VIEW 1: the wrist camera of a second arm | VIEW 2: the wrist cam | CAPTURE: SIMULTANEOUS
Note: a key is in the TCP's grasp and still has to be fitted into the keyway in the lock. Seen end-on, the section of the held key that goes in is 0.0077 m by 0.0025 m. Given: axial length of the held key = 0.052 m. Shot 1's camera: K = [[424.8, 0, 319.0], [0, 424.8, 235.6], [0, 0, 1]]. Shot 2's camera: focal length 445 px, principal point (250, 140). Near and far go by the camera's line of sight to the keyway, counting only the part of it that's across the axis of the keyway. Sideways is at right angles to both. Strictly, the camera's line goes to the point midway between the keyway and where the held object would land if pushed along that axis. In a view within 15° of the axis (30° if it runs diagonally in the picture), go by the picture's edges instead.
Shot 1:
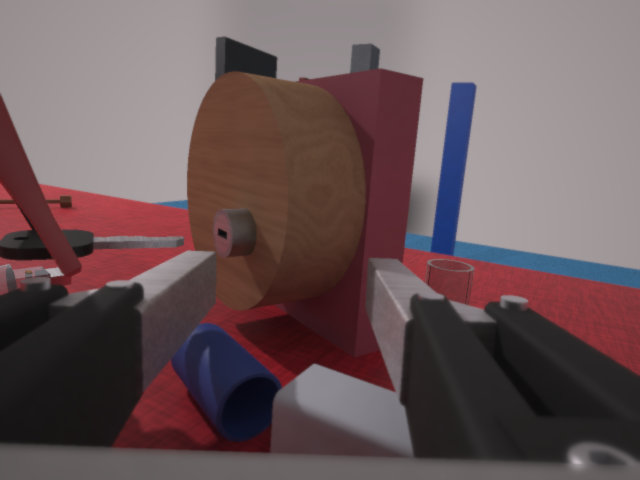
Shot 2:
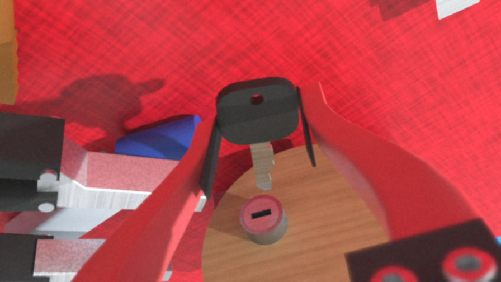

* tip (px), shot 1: (183, 240)
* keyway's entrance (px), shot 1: (222, 233)
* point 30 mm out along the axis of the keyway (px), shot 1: (131, 239)
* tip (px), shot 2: (267, 187)
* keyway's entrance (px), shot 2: (261, 213)
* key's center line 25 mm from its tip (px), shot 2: (262, 143)
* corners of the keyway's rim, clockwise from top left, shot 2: (250, 213), (270, 208), (271, 214), (251, 219)
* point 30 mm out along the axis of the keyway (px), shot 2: (238, 170)
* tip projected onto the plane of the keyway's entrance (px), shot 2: (274, 203)
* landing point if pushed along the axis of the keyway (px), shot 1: (215, 238)
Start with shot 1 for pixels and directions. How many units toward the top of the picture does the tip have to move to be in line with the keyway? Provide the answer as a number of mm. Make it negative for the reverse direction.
2
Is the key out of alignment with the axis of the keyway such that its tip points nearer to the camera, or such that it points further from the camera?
nearer
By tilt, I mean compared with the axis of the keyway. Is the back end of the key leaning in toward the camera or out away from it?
away
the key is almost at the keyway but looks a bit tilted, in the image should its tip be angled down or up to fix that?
its tip should be angled up.
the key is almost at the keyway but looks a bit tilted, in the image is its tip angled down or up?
its tip is angled down.
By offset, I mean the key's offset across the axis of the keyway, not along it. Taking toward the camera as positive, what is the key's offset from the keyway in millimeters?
-6 mm
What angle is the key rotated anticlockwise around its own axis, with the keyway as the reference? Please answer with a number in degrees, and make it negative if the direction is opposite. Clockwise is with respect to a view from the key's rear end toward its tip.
-1
